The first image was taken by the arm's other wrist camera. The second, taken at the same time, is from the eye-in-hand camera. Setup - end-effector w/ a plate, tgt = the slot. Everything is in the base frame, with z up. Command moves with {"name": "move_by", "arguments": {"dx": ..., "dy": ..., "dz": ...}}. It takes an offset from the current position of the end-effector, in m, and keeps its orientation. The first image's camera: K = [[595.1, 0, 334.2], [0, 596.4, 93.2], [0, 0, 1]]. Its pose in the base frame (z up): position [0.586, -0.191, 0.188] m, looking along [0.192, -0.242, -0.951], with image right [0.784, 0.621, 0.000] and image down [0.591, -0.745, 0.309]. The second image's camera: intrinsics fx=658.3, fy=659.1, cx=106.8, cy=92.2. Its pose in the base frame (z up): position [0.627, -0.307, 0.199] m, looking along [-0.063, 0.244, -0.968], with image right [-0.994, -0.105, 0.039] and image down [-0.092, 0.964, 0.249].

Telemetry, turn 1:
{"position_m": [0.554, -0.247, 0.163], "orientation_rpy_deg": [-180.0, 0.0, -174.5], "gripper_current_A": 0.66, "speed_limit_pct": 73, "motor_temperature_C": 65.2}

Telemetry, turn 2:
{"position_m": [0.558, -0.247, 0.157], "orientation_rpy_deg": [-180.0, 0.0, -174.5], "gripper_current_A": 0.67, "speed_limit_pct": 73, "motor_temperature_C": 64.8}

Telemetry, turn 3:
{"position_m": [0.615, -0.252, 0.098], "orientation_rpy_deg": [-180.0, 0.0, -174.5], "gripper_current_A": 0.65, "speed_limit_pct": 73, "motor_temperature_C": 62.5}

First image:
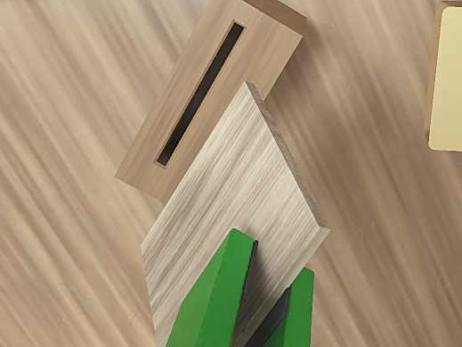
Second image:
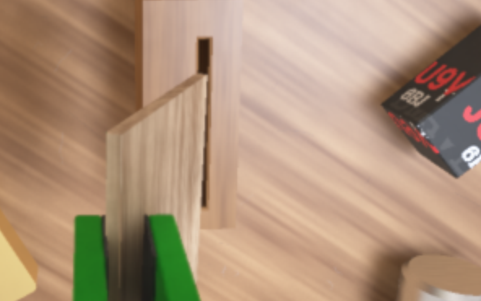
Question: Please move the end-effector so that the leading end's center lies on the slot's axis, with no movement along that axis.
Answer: {"name": "move_by", "arguments": {"dx": -0.008, "dy": -0.001, "dz": 0.000}}
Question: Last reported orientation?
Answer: [-180.0, 0.0, -174.5]
